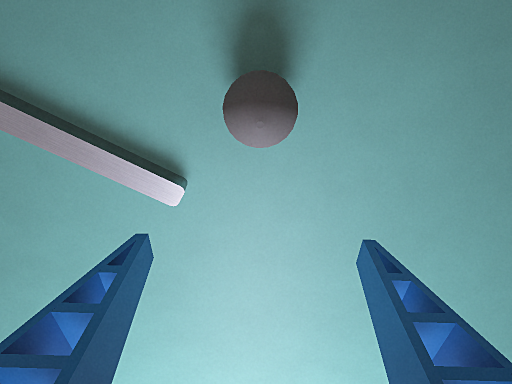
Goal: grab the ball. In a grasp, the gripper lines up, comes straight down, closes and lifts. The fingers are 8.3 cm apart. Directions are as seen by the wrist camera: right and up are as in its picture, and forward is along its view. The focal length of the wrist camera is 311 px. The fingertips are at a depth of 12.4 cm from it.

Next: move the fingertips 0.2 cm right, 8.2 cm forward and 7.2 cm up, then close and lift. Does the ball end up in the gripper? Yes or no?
Yes

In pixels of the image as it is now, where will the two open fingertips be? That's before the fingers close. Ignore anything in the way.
(195, 115) and (320, 119)

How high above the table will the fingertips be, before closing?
1.9 cm
